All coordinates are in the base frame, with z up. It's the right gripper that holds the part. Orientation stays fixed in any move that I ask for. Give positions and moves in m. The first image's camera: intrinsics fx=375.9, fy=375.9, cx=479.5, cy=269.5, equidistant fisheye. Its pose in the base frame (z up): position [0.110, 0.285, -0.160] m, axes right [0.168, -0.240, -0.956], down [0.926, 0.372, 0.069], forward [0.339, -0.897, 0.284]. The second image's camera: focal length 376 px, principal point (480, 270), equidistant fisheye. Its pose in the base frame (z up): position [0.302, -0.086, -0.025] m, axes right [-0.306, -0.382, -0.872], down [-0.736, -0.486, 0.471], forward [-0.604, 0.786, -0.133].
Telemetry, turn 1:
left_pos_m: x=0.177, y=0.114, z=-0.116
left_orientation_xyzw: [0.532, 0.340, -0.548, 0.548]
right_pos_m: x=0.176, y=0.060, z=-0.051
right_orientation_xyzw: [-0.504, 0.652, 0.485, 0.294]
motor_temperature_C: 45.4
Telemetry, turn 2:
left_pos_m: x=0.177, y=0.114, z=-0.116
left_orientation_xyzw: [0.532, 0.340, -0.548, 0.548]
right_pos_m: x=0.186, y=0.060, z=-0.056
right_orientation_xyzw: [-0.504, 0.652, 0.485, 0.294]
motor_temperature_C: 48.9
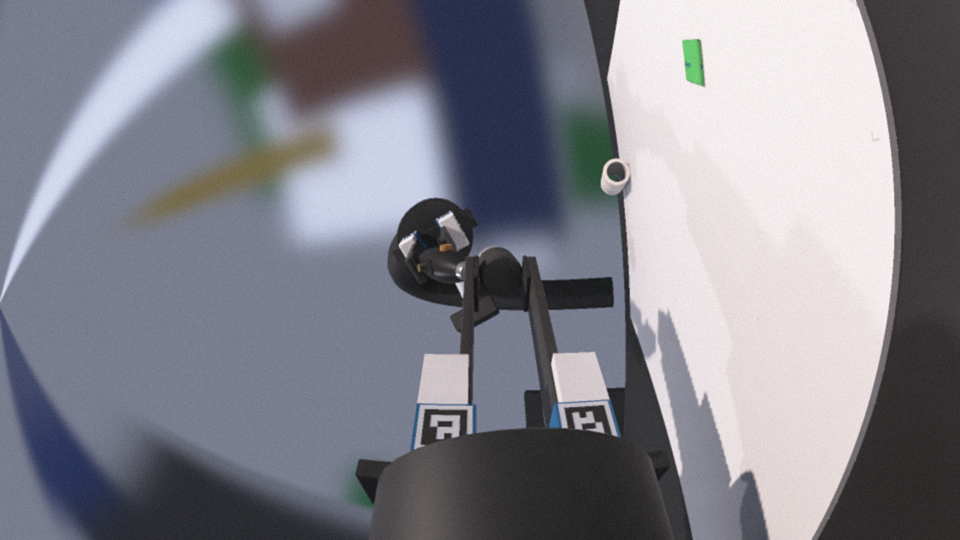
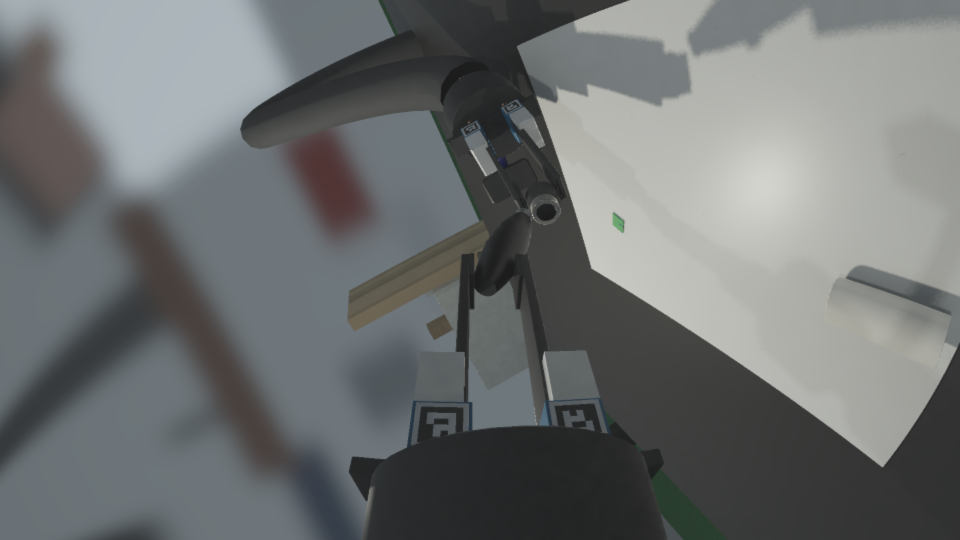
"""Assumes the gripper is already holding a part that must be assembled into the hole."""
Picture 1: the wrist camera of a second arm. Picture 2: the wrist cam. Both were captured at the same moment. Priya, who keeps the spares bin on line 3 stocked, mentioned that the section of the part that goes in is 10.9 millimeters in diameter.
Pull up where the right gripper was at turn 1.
x=0.176, y=0.060, z=-0.051
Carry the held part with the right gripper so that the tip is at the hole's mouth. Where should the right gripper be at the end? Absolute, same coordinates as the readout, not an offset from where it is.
x=0.182, y=0.058, z=-0.070
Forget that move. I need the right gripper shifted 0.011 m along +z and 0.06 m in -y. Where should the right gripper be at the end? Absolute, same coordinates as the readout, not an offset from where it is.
x=0.186, y=0.000, z=-0.045
